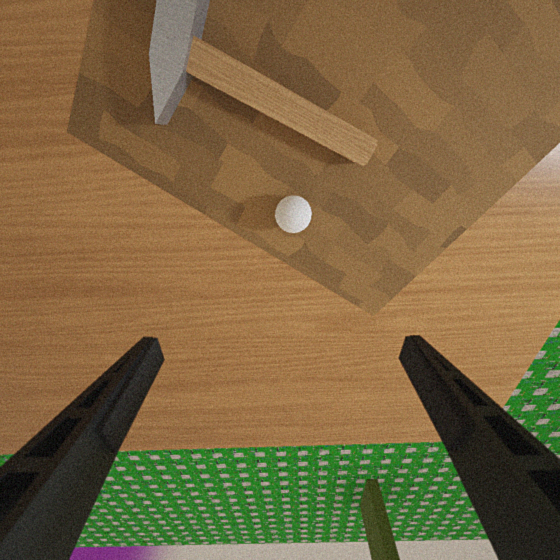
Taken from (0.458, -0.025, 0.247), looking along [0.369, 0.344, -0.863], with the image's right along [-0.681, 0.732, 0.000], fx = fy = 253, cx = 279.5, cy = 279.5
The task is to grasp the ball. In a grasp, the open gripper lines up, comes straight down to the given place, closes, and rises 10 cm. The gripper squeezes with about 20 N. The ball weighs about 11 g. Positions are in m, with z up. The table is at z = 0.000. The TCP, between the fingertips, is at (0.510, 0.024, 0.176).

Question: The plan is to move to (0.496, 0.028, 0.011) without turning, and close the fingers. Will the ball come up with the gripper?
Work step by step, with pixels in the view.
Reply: Open fingertips: (244, 211) and (343, 210)
Their height above the table: 0.011 m
Way in: clear.
The fingers overlap it by 0.022 m from their tips.
Width at the pads: 0.032 m
Once gripped, the pads press on it head-on.
Weight: about 11 g
Center of mass: (293, 214), 0.001 m horizontally from the middle of where it's gripped
The pads can hold that.
Answer: Yes
